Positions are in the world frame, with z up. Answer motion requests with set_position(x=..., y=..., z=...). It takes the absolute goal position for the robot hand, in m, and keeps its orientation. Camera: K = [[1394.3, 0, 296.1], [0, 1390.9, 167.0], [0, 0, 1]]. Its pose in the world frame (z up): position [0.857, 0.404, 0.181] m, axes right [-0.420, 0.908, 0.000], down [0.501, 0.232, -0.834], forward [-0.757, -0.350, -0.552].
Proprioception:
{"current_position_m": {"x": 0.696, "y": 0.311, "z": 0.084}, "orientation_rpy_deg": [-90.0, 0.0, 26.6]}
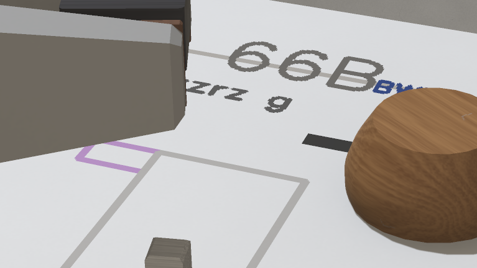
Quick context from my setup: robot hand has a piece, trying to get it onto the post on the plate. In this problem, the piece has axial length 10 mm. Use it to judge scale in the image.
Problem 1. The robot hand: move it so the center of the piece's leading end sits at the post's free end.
set_position(x=0.695, y=0.315, z=0.048)

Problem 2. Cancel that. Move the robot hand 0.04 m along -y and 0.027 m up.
set_position(x=0.696, y=0.271, z=0.111)
